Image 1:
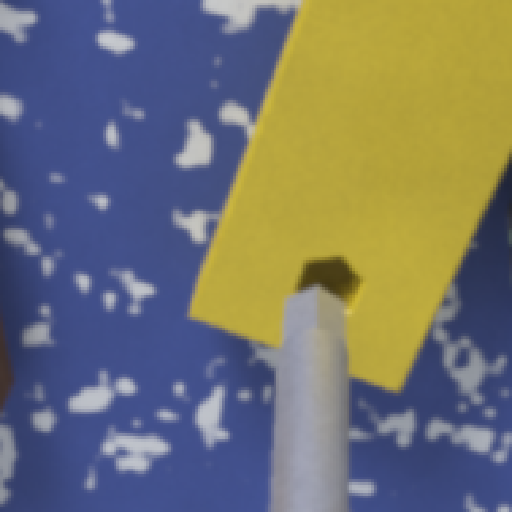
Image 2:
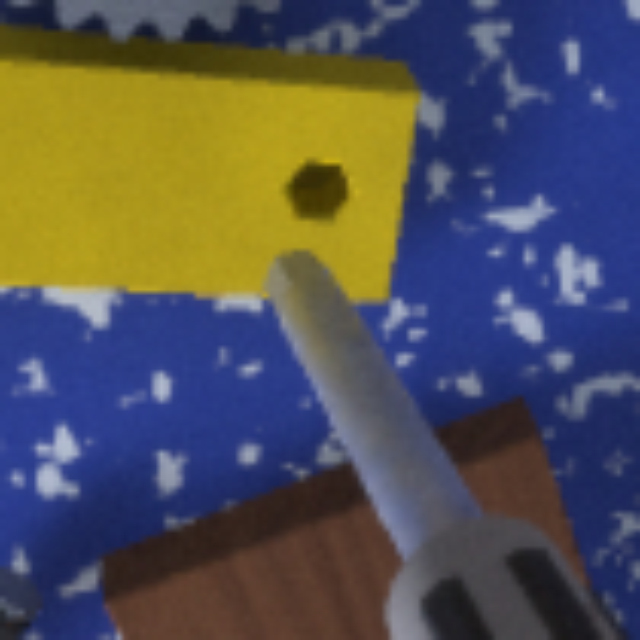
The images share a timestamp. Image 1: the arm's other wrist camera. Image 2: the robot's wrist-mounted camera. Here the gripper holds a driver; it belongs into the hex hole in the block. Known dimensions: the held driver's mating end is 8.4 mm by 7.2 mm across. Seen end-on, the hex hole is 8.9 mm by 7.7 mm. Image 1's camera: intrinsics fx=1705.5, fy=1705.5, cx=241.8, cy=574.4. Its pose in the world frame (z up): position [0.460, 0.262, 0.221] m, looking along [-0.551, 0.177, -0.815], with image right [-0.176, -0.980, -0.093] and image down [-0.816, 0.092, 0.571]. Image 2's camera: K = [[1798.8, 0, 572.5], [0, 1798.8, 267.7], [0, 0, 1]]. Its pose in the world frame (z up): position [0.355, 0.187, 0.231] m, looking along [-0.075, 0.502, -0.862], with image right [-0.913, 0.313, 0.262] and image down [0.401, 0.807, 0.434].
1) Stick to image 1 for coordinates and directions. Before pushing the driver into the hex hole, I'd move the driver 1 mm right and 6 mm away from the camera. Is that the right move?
No. Swing the driver's back end 3° left and 5° towards the camera, pivoting on its leading end. Roll it 15° clockwise, as seen from its back end. Then make that move, and guide it straight in.
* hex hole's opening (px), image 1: (329, 287)
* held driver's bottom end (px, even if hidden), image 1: (314, 313)
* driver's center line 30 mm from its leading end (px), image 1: (311, 460)
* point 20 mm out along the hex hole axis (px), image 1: (320, 357)
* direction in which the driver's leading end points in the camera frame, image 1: [0.04, -0.65, 0.76]
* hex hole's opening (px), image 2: (320, 191)
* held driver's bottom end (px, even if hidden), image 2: (295, 277)
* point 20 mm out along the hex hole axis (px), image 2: (342, 256)
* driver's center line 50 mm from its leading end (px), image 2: (403, 466)
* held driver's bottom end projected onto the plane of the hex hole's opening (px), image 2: (275, 209)
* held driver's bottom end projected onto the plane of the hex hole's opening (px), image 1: (323, 243)
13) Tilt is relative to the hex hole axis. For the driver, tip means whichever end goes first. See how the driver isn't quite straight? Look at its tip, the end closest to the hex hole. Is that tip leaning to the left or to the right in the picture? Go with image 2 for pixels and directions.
Left
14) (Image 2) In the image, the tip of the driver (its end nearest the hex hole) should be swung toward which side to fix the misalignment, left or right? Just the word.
right
